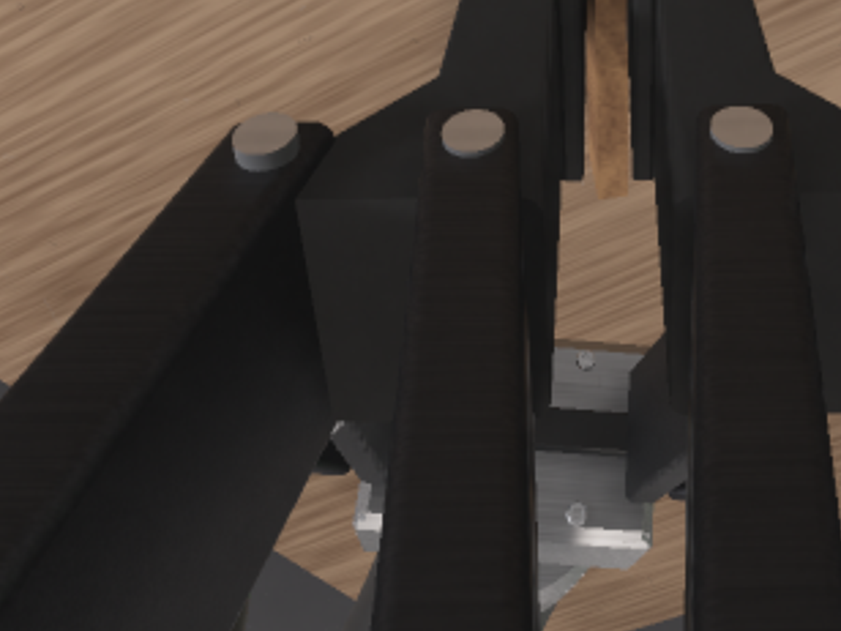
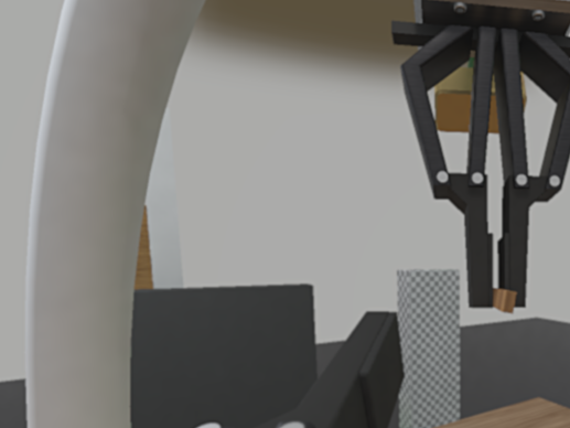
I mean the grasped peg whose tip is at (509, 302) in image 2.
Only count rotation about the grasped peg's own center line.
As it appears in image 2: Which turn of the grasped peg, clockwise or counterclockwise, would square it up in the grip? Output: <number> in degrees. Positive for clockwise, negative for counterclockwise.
-9

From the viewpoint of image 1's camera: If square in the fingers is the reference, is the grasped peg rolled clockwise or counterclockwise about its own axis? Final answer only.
Counterclockwise
